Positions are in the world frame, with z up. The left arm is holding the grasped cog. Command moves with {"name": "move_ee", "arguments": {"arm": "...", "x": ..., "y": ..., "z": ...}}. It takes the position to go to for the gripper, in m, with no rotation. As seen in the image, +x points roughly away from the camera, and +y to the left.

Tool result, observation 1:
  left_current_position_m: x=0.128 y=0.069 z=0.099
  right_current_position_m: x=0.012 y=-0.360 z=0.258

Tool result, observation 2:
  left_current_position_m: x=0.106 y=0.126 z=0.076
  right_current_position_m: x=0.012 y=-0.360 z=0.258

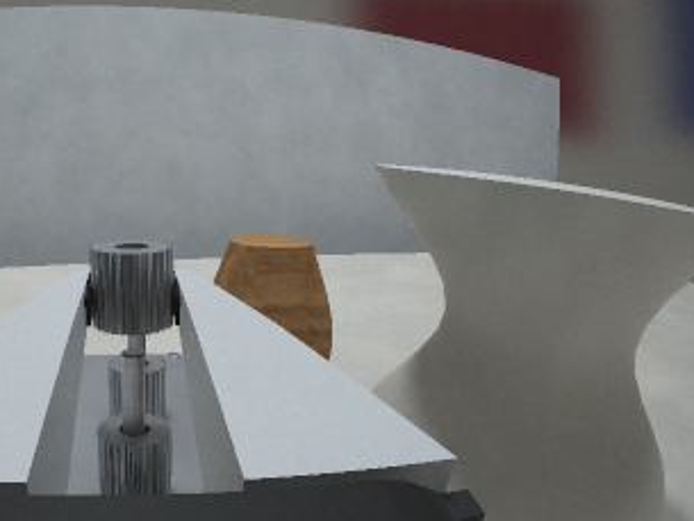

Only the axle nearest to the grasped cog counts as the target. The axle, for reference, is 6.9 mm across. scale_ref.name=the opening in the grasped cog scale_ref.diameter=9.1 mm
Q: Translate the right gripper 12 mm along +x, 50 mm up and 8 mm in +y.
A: {"name": "move_ee", "arguments": {"arm": "right", "x": 0.024, "y": -0.352, "z": 0.308}}
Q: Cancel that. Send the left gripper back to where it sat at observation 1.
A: {"name": "move_ee", "arguments": {"arm": "left", "x": 0.128, "y": 0.069, "z": 0.099}}
